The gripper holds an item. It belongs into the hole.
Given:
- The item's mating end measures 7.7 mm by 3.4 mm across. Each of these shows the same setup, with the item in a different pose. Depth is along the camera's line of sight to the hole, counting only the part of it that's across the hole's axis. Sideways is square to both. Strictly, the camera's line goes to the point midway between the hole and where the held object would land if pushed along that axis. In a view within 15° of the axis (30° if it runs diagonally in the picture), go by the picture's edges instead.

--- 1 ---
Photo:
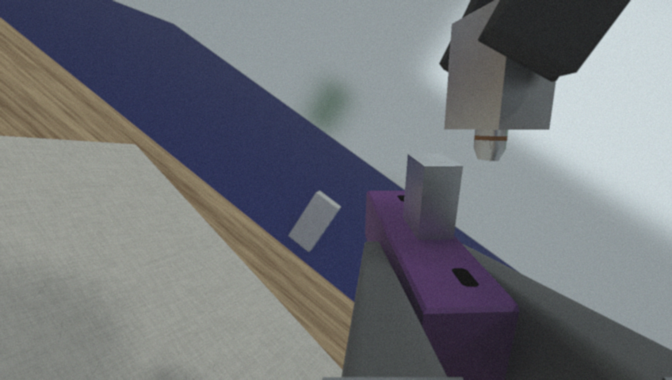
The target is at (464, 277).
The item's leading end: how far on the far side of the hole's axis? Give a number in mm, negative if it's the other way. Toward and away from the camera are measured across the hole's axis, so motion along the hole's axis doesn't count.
1

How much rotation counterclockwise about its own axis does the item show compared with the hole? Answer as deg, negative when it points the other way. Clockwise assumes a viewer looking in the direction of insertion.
10

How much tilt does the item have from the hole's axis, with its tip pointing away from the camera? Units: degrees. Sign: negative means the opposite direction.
-6

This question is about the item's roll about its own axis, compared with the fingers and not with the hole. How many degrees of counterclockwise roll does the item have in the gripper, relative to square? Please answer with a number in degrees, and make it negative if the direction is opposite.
14

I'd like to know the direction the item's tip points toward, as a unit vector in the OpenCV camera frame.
[0.00, 0.98, 0.21]

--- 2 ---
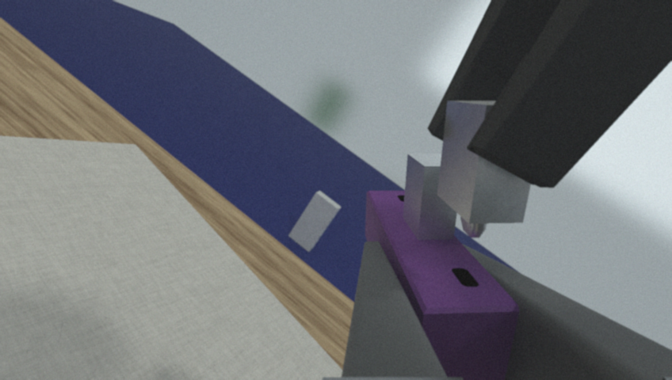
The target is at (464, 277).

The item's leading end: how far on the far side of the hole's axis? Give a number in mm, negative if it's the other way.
0

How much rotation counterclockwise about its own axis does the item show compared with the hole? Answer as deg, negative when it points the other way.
0

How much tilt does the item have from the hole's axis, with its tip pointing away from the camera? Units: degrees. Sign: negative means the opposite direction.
0

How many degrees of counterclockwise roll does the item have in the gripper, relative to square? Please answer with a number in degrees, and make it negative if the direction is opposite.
0

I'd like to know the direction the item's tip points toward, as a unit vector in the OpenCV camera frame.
[0.00, 0.95, 0.32]

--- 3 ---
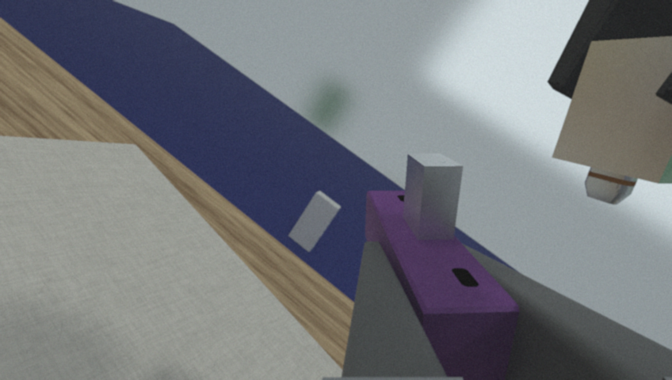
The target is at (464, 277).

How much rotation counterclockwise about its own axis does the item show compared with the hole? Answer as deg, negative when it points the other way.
21

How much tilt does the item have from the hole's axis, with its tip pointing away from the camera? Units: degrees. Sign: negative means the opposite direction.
-4

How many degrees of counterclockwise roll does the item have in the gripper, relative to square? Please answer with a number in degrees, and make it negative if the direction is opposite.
20

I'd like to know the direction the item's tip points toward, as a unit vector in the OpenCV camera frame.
[-0.13, 0.94, 0.32]

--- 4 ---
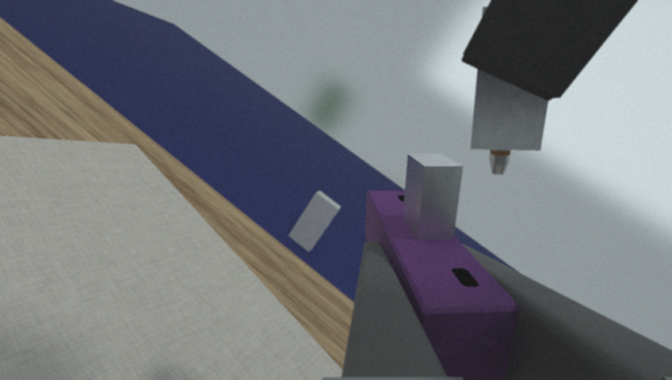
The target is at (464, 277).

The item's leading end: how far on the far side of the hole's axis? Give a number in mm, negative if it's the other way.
-2

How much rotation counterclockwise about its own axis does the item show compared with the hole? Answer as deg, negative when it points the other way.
-25

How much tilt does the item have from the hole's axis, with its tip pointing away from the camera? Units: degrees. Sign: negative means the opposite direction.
3

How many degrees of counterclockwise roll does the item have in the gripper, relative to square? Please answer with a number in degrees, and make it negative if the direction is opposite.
0

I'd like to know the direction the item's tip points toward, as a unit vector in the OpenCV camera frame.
[0.06, 0.94, 0.34]

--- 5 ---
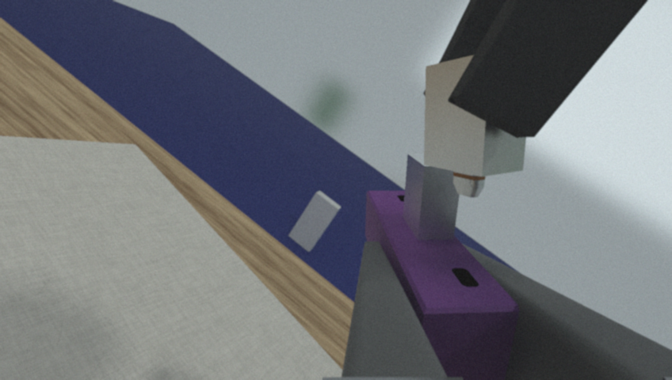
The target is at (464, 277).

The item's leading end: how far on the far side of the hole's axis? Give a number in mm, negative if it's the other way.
2

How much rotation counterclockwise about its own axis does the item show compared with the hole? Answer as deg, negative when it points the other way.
19

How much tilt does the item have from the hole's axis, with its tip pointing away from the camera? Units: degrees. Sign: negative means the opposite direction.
-2

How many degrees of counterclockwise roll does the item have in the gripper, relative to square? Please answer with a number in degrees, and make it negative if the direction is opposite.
26

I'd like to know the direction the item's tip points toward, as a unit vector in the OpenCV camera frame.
[0.05, 0.97, 0.25]

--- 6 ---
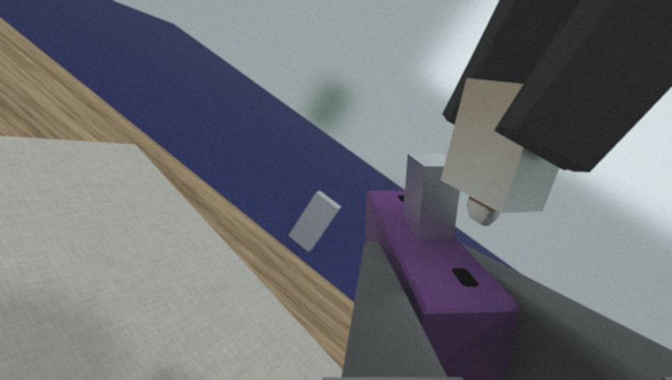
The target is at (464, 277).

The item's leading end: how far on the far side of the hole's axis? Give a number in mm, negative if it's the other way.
-1

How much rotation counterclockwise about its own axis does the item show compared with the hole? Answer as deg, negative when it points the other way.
17

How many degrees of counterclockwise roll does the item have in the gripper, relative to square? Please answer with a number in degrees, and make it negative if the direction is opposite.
18

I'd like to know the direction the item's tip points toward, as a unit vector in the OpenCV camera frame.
[-0.12, 0.92, 0.37]

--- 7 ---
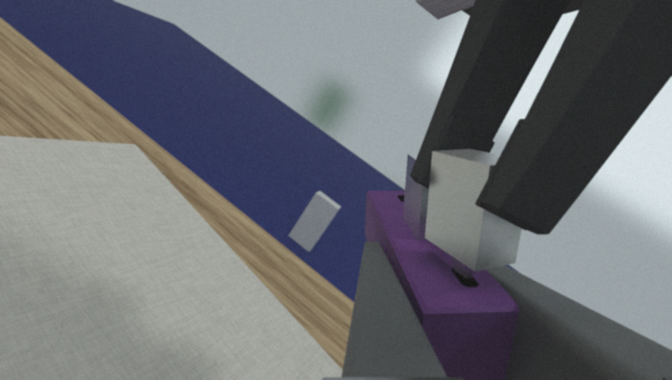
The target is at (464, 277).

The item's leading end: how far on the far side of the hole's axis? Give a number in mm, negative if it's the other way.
1

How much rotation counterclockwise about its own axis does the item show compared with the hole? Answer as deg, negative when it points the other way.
16

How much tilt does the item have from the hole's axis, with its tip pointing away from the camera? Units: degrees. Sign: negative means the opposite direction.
-1

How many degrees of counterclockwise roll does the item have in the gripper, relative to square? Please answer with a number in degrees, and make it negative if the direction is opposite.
0

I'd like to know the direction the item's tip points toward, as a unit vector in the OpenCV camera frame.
[0.00, 0.96, 0.29]

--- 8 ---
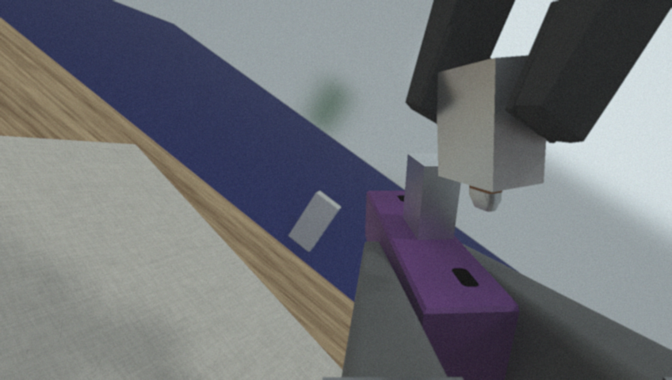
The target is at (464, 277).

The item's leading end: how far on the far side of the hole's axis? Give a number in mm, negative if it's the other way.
-3

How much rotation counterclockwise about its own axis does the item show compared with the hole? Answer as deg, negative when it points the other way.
11

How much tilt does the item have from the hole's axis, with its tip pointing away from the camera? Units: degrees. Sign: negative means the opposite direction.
-1

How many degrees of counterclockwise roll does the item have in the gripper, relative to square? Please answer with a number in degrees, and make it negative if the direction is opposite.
-14

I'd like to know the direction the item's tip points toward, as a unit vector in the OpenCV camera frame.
[0.10, 0.96, 0.25]
